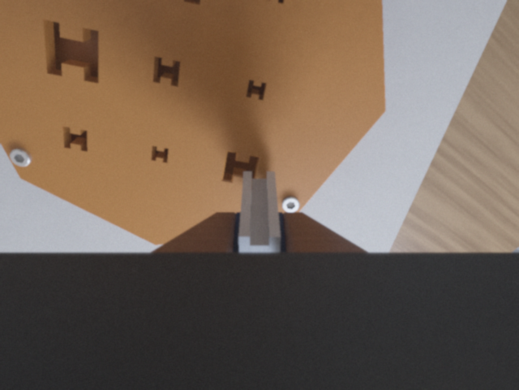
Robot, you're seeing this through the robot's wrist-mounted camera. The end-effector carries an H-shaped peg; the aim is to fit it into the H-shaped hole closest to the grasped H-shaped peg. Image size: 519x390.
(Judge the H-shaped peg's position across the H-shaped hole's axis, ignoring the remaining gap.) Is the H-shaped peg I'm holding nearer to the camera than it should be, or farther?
It's farther than it should be.
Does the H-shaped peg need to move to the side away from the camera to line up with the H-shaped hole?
No
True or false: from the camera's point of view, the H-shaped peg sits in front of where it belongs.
False
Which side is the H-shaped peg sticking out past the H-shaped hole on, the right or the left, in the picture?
right
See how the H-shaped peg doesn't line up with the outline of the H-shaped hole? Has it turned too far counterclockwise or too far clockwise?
counterclockwise
